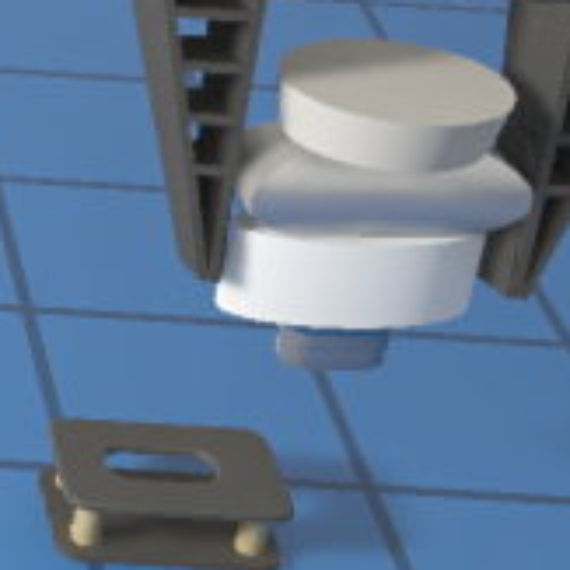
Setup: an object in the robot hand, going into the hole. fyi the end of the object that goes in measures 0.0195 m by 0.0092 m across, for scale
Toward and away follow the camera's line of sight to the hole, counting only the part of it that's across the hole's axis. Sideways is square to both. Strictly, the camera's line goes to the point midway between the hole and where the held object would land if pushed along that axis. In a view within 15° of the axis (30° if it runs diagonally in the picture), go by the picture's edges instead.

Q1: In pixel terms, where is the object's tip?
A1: x=328, y=357
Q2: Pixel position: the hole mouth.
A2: x=161, y=463
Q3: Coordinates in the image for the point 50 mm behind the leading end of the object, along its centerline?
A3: x=389, y=106
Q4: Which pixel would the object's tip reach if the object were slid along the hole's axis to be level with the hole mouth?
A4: x=305, y=444
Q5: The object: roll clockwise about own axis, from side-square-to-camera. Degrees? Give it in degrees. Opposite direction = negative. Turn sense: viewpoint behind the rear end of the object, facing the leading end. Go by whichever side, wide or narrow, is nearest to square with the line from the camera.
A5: -27
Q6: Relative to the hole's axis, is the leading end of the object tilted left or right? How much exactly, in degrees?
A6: right, 1 degree
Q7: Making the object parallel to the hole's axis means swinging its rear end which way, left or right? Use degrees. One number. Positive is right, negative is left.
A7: 1
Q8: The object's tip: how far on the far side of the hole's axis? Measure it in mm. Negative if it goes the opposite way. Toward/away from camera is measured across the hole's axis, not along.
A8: 18.2
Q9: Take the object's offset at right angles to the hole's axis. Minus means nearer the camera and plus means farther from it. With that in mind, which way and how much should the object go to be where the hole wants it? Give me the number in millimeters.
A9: -18.2 mm
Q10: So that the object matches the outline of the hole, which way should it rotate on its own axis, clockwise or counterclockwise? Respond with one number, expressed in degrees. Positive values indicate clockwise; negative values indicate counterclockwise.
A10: 6
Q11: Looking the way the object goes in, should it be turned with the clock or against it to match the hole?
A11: With it
